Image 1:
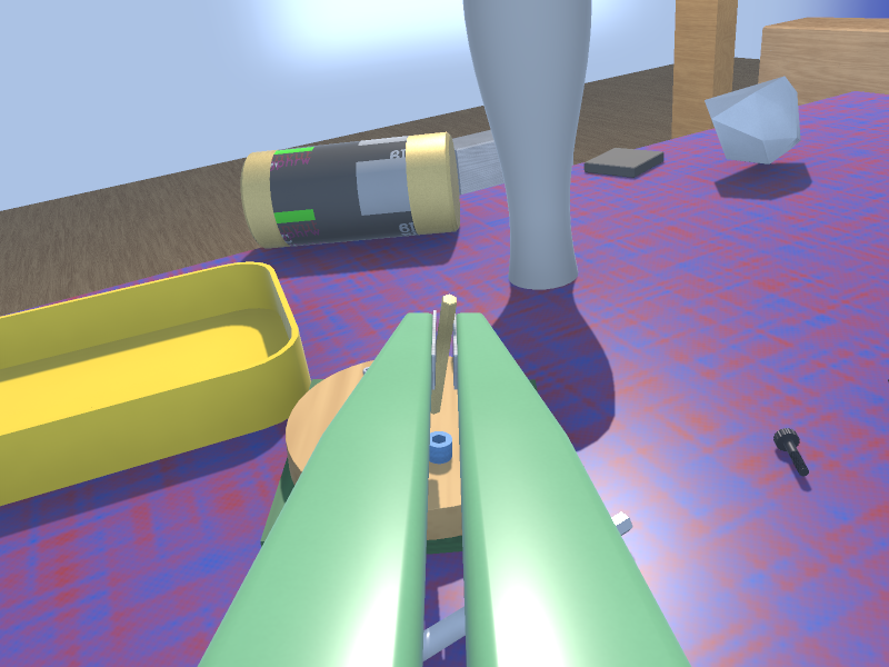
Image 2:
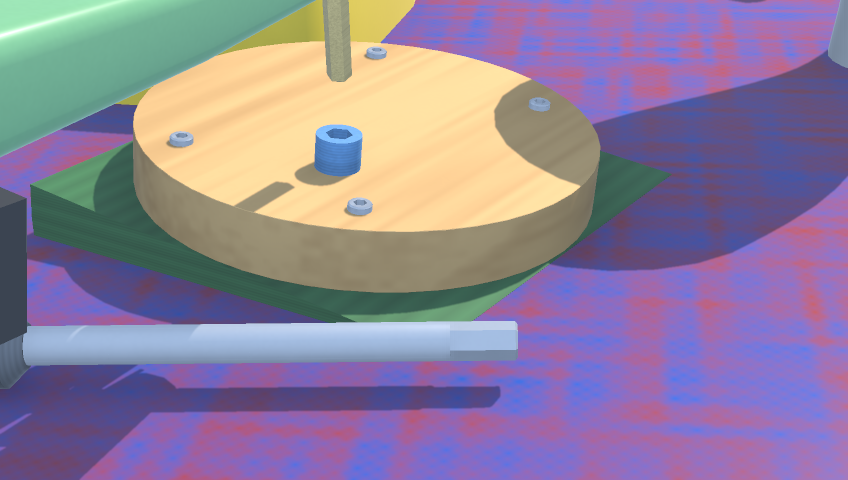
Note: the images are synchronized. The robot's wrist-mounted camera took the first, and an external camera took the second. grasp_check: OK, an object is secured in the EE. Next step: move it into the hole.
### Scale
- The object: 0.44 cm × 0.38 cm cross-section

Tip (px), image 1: (433, 409)
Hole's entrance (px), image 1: (439, 439)
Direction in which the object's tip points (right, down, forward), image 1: [-0.10, 0.70, 0.70]
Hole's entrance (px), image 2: (339, 133)
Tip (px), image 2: (339, 75)
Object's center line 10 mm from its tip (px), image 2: (337, 29)
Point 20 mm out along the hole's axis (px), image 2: (345, 25)
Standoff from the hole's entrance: 10 mm
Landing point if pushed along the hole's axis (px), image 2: (336, 128)
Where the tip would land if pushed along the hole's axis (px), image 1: (433, 436)
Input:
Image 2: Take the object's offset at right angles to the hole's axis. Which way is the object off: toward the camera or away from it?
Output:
Away from the camera, 2 mm.
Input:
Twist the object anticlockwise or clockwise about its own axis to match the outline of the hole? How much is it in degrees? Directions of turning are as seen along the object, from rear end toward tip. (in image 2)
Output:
0 degrees
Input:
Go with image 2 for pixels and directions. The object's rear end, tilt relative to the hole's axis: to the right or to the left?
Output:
Left
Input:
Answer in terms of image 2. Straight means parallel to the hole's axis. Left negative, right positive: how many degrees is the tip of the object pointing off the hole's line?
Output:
5°
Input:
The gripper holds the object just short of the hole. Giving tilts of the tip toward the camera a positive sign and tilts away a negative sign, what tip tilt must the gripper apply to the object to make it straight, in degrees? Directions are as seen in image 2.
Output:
+17°
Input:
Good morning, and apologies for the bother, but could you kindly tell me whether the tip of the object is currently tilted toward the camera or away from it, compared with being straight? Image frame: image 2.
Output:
Away
